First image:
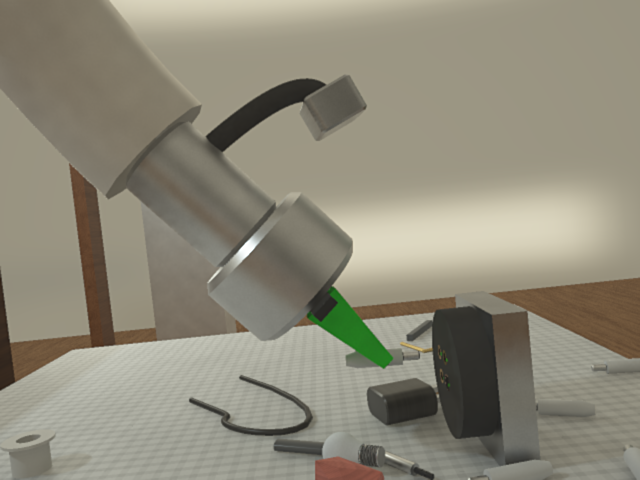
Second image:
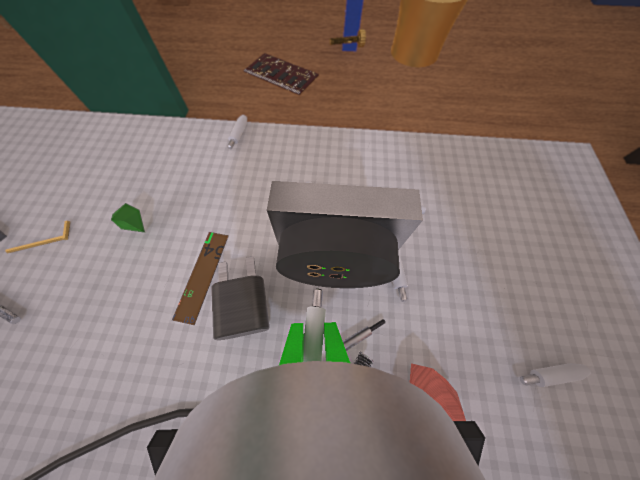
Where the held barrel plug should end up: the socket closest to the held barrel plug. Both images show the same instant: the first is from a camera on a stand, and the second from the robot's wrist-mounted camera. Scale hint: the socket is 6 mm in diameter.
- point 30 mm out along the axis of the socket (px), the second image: x=310, y=318
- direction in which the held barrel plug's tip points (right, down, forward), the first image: [1.00, -0.08, -0.02]
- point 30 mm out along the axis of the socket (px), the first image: x=392, y=357
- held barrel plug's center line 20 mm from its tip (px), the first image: x=387, y=357

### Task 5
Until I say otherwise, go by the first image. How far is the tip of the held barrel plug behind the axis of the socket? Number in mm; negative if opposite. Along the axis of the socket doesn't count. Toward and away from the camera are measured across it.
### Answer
-4

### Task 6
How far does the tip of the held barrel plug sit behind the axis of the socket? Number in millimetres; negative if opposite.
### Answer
-4
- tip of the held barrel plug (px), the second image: x=318, y=289
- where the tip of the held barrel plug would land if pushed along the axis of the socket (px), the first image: x=440, y=352
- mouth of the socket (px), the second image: x=314, y=267

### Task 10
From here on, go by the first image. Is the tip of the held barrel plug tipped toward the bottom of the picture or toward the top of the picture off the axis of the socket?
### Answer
down

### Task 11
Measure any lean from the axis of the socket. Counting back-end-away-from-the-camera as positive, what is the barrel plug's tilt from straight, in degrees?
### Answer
2 degrees
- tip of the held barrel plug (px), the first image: x=419, y=355

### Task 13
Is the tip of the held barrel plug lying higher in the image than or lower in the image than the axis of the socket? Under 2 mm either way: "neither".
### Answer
neither
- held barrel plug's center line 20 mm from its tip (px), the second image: x=314, y=325
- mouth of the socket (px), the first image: x=439, y=351
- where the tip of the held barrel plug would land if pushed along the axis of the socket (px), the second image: x=320, y=267
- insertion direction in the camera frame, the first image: [0.99, -0.10, 0.02]
